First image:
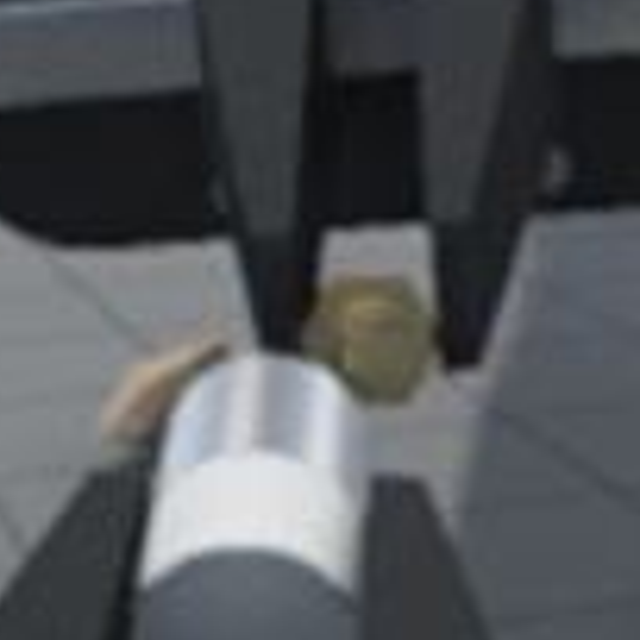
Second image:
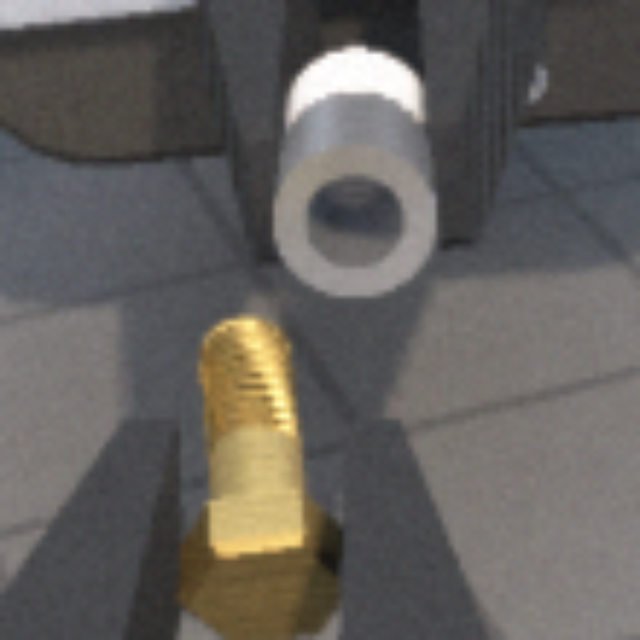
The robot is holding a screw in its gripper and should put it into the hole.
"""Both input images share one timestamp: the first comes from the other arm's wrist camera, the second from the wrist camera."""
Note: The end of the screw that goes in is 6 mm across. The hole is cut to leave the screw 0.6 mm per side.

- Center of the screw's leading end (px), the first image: [389, 355]
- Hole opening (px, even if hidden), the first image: [268, 448]
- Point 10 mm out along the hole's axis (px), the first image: [276, 382]
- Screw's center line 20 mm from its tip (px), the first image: [368, 338]
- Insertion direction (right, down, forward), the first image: [-0.01, 0.45, -0.89]
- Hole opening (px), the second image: [354, 222]
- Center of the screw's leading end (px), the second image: [245, 348]
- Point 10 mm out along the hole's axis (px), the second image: [352, 274]
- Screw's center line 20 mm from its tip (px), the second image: [265, 578]
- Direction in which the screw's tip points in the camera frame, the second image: [-0.09, -0.73, 0.68]
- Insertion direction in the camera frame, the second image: [0.02, -0.48, 0.88]
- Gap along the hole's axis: 1.79 cm
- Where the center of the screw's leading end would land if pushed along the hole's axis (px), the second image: [259, 247]
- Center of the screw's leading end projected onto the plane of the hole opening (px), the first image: [388, 470]
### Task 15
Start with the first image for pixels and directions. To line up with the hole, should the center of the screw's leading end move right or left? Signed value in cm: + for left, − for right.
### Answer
0.72
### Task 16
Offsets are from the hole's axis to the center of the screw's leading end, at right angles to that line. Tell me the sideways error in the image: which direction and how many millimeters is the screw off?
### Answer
Right, 7.2 mm
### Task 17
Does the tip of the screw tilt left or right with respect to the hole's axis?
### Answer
Right
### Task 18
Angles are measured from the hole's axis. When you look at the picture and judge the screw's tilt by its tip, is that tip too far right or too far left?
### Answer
The tip is too far right.
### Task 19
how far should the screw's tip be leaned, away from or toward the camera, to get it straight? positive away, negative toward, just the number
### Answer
+19°
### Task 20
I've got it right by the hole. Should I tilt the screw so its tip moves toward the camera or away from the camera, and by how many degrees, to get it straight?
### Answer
Tip away from the camera, 19°
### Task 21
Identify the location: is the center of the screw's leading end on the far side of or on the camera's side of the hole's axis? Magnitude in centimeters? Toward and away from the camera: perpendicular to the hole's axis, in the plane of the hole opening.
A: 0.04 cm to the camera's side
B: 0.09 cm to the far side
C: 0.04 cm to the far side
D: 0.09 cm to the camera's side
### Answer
B
